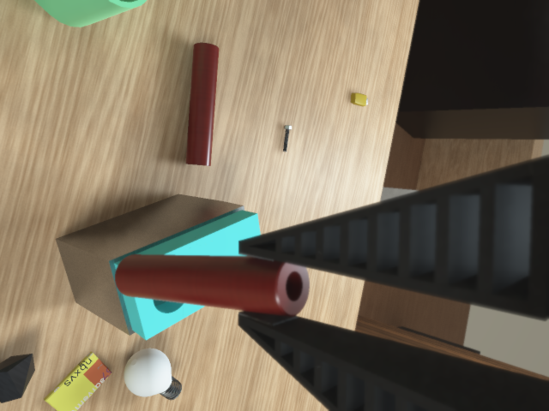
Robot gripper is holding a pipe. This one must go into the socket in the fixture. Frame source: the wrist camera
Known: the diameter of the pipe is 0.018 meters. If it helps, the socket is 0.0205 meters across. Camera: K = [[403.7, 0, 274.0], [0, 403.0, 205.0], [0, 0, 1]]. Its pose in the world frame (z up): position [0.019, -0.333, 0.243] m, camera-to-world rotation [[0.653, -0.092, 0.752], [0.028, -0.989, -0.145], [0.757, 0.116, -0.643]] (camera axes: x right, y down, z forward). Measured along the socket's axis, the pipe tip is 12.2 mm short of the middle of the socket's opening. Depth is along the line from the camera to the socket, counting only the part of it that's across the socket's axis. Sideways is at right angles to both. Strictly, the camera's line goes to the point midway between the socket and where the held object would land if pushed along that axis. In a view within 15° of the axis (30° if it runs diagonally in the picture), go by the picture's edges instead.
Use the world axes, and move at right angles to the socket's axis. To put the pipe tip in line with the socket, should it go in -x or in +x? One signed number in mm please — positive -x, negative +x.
-25.5
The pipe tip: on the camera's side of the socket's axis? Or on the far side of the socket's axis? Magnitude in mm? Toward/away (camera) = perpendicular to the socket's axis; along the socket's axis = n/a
31.4 mm to the camera's side
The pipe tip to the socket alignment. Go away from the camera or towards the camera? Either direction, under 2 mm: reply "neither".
Away
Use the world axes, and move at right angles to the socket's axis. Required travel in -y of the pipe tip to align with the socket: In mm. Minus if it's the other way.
18.2
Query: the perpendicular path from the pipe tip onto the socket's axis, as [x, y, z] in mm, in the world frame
[25.5, -18.2, 1.5]
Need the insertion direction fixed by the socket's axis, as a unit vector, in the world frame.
[0.07, 0.02, -1.00]
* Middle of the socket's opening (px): (171, 293)
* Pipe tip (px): (134, 275)
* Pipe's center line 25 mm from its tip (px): (170, 277)
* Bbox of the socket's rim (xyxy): [153, 273, 188, 313]
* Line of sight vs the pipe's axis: 33°
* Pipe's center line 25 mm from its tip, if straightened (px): (164, 292)
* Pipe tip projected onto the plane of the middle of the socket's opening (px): (121, 268)
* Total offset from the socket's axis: 31.4 mm
